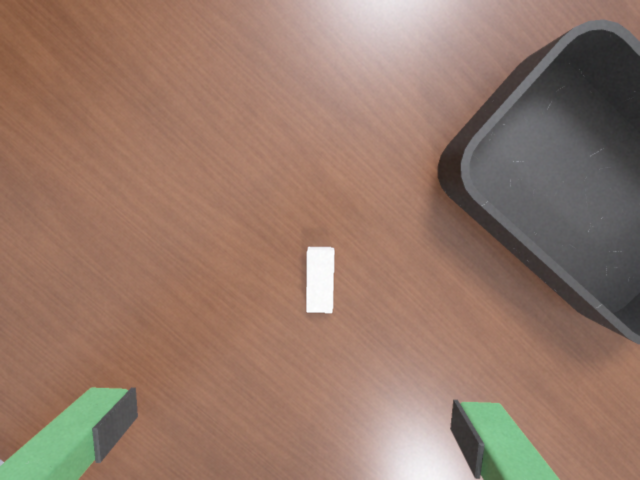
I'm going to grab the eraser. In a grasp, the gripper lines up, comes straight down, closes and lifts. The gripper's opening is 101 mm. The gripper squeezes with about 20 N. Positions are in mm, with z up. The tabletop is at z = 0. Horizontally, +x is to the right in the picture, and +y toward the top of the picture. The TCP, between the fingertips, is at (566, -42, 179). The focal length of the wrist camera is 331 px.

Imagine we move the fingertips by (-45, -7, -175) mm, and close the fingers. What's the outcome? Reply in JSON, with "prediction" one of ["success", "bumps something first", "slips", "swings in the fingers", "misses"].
{"prediction": "bumps something first"}

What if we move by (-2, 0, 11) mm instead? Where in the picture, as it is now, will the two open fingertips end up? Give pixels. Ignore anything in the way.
(109, 426) and (459, 440)

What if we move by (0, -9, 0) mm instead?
(140, 427) and (449, 439)

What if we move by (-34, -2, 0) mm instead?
(36, 406) and (345, 418)
